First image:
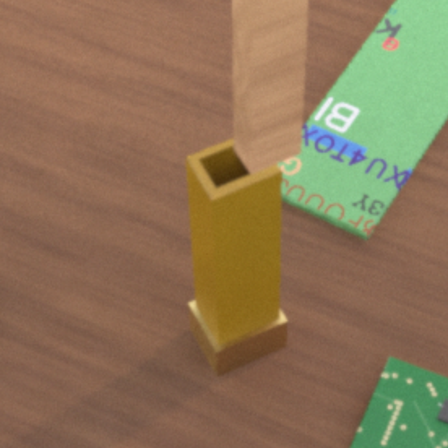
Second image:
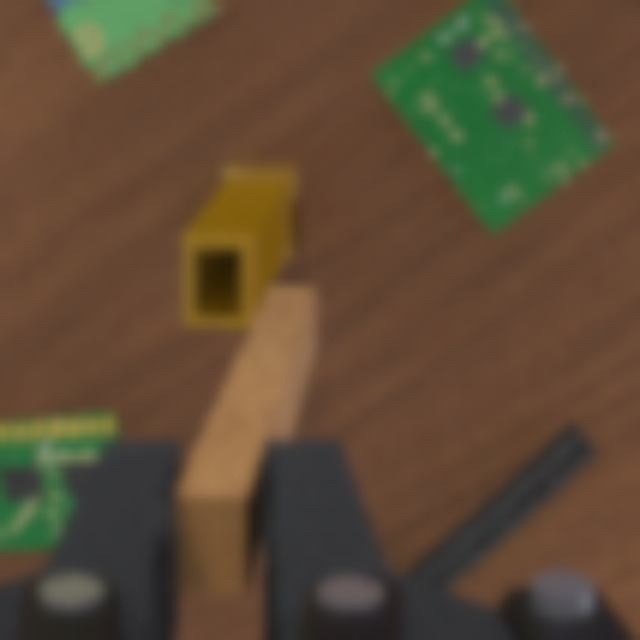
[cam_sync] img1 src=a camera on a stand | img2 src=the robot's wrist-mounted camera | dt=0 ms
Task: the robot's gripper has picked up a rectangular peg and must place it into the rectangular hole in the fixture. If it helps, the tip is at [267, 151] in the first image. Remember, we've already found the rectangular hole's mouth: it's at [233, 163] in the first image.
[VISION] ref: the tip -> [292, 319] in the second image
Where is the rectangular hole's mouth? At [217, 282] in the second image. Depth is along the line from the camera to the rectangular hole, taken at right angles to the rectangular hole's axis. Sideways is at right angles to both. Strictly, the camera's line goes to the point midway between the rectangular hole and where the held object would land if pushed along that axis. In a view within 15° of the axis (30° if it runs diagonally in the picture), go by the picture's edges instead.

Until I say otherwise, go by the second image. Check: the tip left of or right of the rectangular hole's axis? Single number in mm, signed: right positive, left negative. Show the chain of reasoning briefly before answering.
Tip at [292, 319], rectangular hole at [217, 282]
Gap along the axis ≈ 19.1 mm
Pushed straight in, it lands at [304, 286]
Its miss has a component of 79.5 px right
Scale that way ≈ 6.37 px/mm
Offset = 79.5 / 6.37 = 12.5 mm
Answer: 12.5
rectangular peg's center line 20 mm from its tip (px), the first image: [268, 75]
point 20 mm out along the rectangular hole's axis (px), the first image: [231, 95]
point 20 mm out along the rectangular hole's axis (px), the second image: [197, 317]
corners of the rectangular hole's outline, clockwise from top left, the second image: [193, 247], [242, 249], [241, 317], [193, 315]
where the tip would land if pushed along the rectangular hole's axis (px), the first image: [267, 214]
